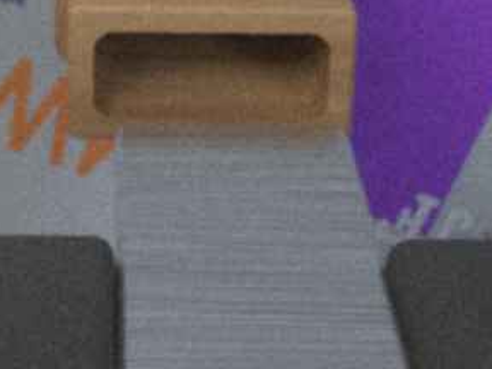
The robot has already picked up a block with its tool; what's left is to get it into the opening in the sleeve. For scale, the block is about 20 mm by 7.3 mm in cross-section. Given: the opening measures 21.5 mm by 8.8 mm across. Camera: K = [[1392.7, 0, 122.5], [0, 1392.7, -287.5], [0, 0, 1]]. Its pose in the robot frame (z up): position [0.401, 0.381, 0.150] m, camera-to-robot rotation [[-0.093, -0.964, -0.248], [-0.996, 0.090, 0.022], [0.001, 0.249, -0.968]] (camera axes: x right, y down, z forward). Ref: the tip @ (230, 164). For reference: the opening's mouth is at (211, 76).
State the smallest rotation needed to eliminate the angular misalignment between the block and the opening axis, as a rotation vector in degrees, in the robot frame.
[0, 0, 0]

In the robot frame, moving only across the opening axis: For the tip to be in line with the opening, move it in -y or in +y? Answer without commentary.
+y

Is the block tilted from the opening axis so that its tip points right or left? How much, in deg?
0.0°

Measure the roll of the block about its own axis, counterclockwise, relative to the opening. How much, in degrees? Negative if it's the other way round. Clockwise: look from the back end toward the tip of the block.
0.0

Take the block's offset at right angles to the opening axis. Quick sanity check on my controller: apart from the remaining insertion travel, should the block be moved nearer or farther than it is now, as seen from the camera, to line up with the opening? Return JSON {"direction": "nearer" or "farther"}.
{"direction": "nearer"}

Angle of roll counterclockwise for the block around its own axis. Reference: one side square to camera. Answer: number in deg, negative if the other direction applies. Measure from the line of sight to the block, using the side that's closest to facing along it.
-8.7

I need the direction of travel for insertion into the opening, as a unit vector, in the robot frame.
[0.00, 0.00, -1.00]
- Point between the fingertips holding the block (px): (246, 314)
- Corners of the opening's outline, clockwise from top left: (93, 31), (331, 33), (327, 121), (92, 118)
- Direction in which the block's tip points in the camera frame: [0.00, -0.25, 0.97]
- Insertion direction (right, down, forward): [0.00, -0.25, 0.97]
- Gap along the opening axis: 8 mm
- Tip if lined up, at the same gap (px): (216, 123)
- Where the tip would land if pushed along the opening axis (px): (224, 116)
